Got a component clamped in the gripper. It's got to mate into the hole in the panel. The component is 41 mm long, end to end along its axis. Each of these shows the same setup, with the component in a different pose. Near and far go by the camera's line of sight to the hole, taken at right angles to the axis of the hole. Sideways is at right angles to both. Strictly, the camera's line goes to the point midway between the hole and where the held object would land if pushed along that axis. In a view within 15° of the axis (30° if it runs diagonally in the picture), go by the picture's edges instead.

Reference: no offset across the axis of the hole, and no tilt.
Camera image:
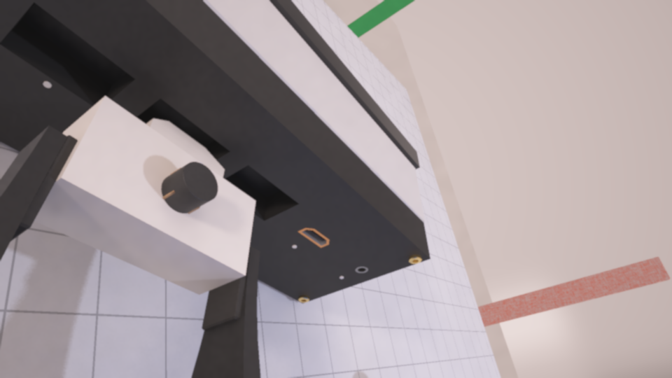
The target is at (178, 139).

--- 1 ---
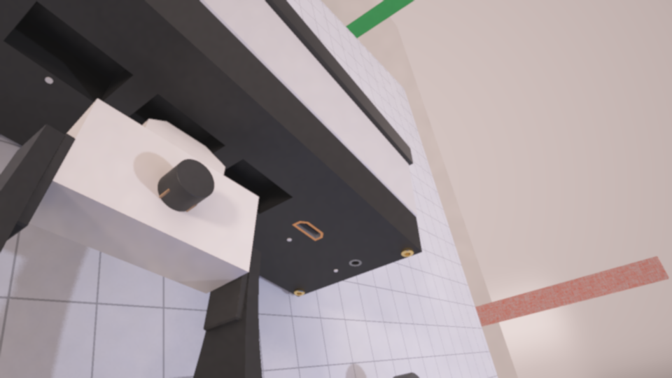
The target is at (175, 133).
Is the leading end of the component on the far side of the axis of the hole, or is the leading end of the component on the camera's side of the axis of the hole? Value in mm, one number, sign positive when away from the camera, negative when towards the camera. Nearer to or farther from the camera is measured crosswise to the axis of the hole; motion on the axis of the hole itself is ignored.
-3.3

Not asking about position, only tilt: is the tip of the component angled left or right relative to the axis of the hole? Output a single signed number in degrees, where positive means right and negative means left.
0

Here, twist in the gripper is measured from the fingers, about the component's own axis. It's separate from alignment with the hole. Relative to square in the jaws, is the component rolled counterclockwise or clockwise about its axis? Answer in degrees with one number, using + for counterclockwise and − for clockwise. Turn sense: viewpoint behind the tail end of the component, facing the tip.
5

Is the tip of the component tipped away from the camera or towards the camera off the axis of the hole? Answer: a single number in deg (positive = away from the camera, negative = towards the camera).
0

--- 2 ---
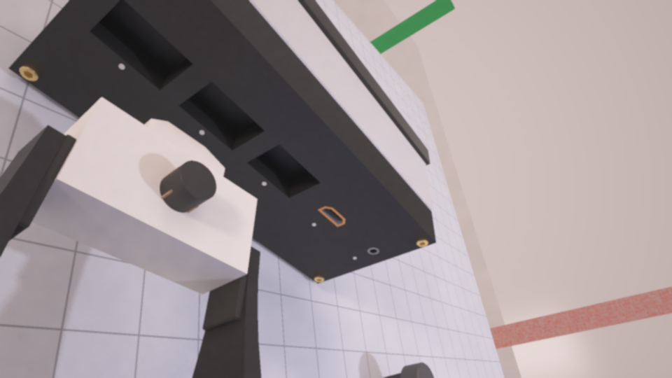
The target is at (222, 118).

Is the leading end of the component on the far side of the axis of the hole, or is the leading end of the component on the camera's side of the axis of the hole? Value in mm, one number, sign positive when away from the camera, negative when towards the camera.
-6.9

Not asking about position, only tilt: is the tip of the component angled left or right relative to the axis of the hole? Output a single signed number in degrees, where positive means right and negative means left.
-4

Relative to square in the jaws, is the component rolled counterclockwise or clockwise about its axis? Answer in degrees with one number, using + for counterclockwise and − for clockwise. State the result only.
2

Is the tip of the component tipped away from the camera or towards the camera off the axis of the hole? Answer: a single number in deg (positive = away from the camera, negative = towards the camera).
0

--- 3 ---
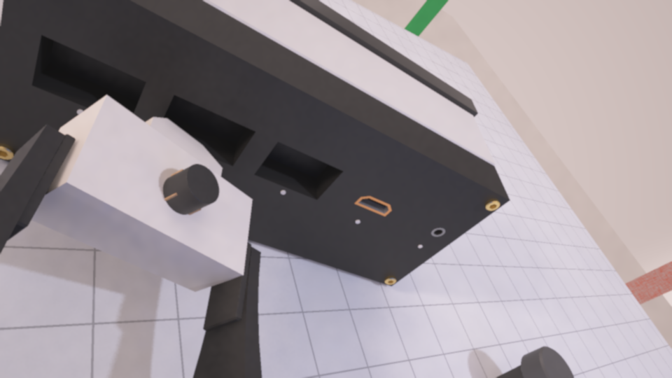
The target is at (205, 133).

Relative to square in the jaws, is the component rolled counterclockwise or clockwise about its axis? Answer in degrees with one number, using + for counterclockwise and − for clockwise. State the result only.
-3

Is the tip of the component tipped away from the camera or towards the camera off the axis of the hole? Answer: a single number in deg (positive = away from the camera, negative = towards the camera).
-6

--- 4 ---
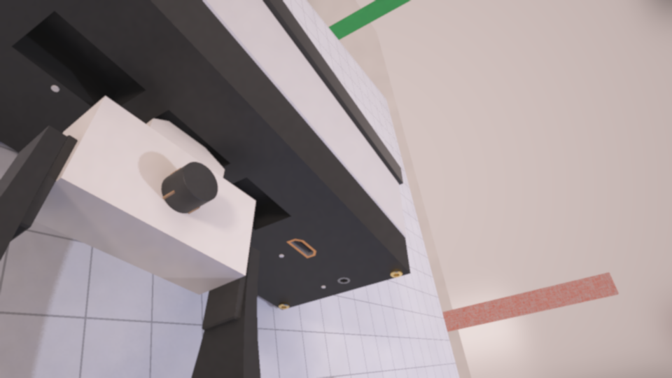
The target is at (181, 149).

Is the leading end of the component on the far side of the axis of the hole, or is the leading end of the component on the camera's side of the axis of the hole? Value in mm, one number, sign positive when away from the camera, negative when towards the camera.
-3.4

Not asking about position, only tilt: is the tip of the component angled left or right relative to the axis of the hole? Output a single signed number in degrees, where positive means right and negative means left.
0

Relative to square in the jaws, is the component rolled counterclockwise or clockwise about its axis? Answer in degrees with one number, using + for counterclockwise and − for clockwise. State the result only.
0

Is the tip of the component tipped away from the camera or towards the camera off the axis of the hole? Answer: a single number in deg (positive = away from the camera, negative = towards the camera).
0
